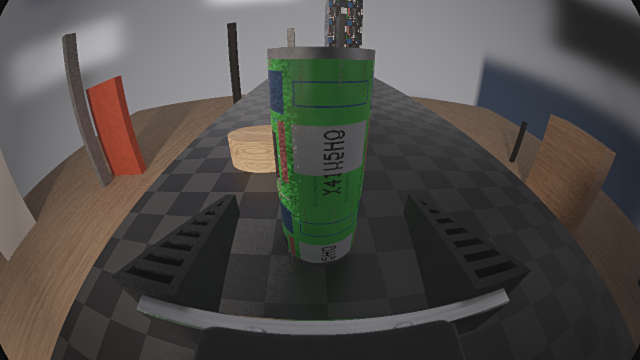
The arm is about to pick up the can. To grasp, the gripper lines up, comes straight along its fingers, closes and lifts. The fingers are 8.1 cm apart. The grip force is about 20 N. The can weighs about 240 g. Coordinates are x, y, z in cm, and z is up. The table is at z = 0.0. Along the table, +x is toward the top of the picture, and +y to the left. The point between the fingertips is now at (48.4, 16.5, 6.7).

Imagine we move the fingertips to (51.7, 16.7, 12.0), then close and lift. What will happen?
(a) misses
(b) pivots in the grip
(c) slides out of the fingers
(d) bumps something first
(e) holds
e

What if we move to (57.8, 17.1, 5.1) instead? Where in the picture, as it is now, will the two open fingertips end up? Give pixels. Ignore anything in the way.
(267, 148) and (361, 148)

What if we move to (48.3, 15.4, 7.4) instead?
(255, 194) and (430, 193)

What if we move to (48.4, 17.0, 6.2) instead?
(230, 212) and (393, 211)
